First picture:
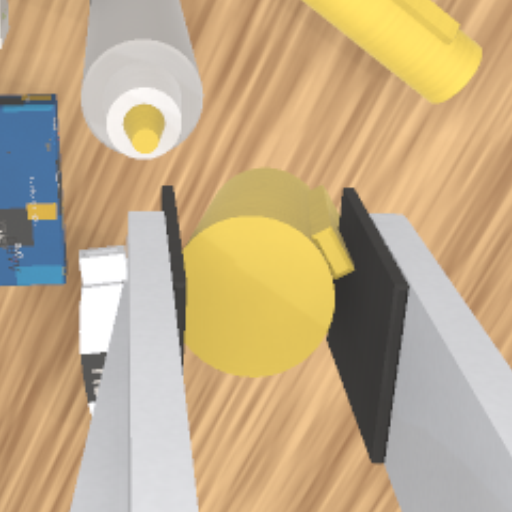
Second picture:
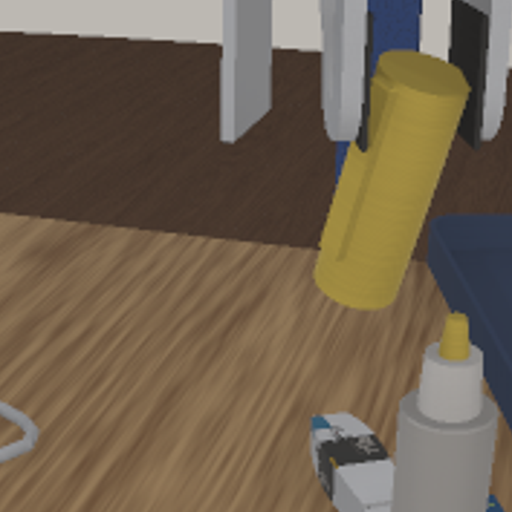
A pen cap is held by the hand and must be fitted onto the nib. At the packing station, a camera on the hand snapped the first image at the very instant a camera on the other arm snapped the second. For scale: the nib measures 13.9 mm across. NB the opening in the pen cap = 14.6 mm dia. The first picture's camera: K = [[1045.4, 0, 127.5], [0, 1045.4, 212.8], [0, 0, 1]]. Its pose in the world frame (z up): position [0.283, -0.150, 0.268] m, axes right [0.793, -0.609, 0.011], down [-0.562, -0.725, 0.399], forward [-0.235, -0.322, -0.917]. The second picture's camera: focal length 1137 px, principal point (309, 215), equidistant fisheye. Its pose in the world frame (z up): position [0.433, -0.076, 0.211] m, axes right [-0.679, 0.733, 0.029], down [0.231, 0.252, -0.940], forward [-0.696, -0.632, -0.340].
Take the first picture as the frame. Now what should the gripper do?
Tilt the pen cap's rear end 6° right and 17° away from the camera, pivoting on its leading end. Move the pen cap 15.8 mm left and 17.1 mm towards the camera. Then slide it straight on.
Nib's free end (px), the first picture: (145, 141)
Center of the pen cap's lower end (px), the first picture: (265, 224)
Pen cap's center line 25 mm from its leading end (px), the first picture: (259, 253)
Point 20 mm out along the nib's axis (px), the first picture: (149, 189)
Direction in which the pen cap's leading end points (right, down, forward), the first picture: [0.16, -0.15, 0.98]
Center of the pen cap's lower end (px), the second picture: (355, 283)
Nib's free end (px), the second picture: (457, 316)
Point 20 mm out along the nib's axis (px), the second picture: (465, 227)
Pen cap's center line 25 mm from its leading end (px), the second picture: (387, 187)
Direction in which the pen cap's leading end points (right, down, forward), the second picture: [-0.24, 0.81, 0.53]
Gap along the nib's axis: 2.9 mm
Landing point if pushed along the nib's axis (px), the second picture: (354, 295)
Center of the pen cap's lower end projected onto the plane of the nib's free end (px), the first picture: (262, 217)

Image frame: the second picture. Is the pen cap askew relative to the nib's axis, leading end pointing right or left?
Left

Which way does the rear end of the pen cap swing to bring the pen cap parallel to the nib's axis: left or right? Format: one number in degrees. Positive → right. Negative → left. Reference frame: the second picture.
-13

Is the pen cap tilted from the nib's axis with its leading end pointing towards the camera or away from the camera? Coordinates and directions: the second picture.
Away

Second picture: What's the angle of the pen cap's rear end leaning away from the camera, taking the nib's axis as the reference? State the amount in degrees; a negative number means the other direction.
-12
